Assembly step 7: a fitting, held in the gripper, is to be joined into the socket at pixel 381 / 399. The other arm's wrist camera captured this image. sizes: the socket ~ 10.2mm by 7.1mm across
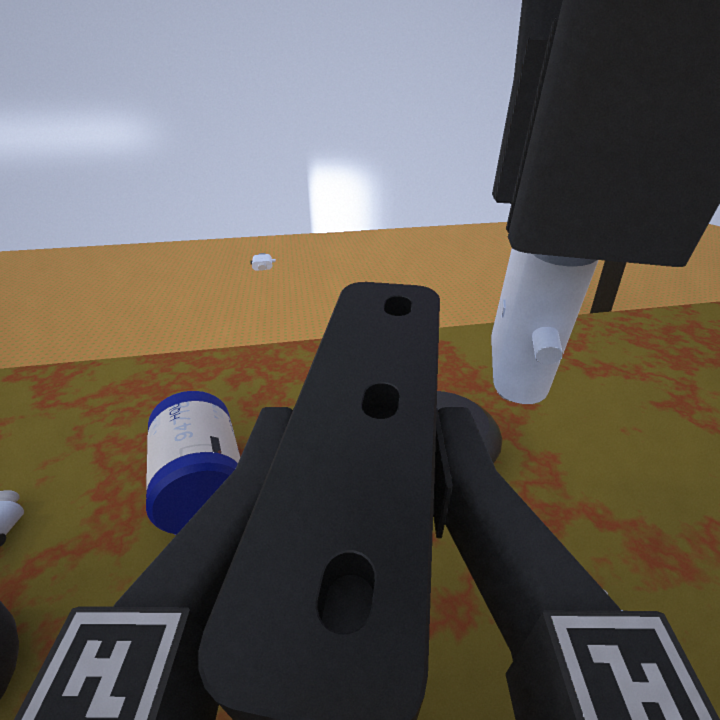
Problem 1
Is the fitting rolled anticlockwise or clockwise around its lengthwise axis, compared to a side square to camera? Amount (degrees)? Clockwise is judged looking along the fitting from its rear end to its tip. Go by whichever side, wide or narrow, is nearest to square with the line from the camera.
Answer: 15° anticlockwise

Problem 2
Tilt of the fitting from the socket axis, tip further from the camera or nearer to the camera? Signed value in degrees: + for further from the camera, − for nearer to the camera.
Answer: 6

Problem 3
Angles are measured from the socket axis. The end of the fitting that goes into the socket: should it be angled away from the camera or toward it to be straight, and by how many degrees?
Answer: Toward the camera, 6°

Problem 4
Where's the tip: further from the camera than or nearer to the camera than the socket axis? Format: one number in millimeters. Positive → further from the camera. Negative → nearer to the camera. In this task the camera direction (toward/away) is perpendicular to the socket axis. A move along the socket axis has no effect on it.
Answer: 10.1

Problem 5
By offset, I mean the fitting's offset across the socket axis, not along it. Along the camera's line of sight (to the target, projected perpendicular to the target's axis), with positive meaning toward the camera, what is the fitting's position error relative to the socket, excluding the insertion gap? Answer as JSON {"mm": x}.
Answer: {"mm": -10.1}

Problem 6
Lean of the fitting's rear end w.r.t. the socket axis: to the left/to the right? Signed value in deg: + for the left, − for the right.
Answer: 1

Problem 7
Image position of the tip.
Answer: (510, 385)

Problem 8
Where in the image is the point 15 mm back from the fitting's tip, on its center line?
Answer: (527, 329)

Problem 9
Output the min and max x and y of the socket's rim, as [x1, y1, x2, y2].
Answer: [362, 382, 399, 418]

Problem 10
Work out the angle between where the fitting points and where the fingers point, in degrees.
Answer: 13

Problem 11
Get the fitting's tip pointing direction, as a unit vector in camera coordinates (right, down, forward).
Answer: [0.06, 0.71, 0.70]

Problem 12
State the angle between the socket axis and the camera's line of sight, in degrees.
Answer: 46

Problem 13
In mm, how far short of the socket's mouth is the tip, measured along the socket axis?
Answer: 0.6 mm

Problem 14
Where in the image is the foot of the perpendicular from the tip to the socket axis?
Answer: (381, 397)

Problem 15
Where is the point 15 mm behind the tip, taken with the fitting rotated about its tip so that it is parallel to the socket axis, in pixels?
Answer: (528, 324)

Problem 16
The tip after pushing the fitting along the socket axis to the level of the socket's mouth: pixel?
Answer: (509, 387)
